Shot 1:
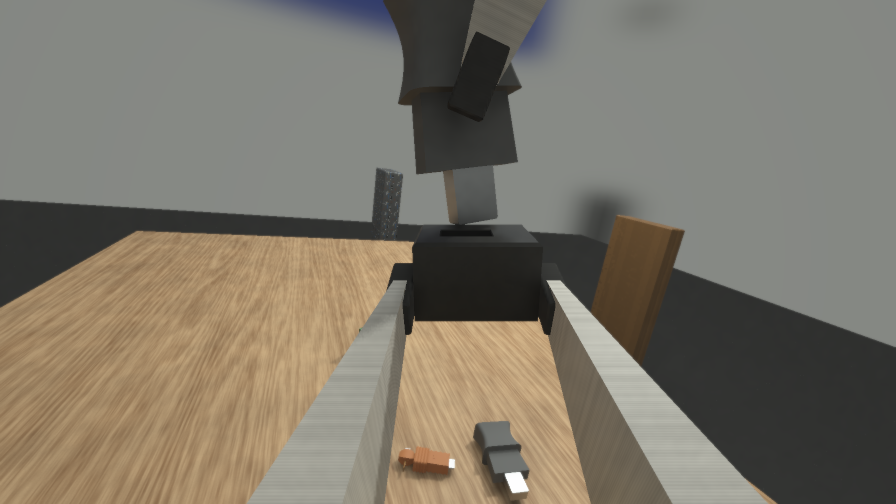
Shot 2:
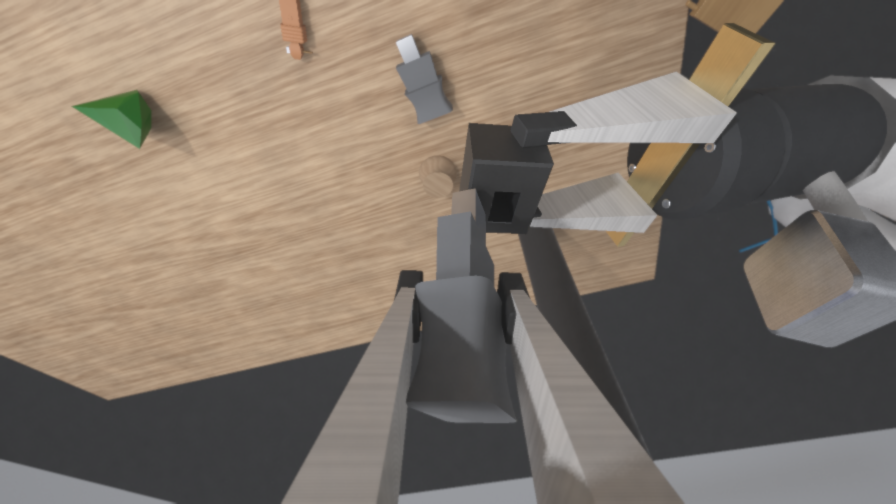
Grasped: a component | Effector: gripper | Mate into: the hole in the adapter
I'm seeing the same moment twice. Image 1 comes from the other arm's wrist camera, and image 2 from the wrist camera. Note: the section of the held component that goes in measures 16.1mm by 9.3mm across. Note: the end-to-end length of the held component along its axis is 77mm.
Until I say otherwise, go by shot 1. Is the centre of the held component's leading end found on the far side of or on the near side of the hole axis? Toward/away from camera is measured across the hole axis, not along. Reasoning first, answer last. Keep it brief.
Shot 1: tip at [473, 221], hole at [466, 232]
Shot 2: tip at [469, 203], hole at [503, 208]
Let g be the gap along the axis, d the offset away from shot 1's camera, and s the offset to the right in shot 1
s ≈ 2.6 mm
In shot 1 it looks 4.5 mm out along the axis: 0.98 g + 0.22 d = 4.5
In shot 2 it looks -12.9 mm across the axis (right is positive): -0.93 d + 0.37 s = -12.9
Solving: g = 1.2 mm, d = 14.9 mm
So: far side
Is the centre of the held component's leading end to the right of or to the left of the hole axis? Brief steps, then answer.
Tip at [473, 221], hole at [466, 232]
Gap along the axis ≈ 1.3 mm
Pushed straight in, it lands at [473, 224]
Its miss has a component of 7.2 px right
Scale that way ≈ 2.78 px/mm
Offset = 7.2 / 2.78 = 2.6 mm
So: right
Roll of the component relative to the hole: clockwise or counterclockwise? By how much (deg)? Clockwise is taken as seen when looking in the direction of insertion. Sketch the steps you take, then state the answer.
Across its tip, its midline runs from [455, 224] to [491, 217]
Matched to the hole, that would run from [453, 223] to [493, 218]
So it's rolled about 23° counterclockwise
So: 23° counterclockwise
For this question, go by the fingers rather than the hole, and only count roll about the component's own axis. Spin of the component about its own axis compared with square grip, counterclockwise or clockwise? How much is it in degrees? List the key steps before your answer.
Across its tip, its midline runs from [455, 224] to [491, 217]
Square in the fingers, that would run from [453, 223] to [493, 218]
So it's rolled about 20° counterclockwise
So: 20° counterclockwise
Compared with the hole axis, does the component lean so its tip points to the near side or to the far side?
near side
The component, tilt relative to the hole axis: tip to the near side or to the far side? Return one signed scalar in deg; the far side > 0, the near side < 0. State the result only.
-3
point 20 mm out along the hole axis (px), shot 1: [466, 172]
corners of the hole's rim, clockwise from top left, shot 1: [441, 229], [489, 229], [493, 236], [440, 236]
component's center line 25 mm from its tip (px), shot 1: [466, 153]
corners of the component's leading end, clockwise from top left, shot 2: [453, 192], [475, 188], [484, 212], [464, 216]
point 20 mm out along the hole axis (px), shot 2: [510, 245]
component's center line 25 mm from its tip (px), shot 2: [468, 255]
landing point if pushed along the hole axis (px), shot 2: [469, 200]
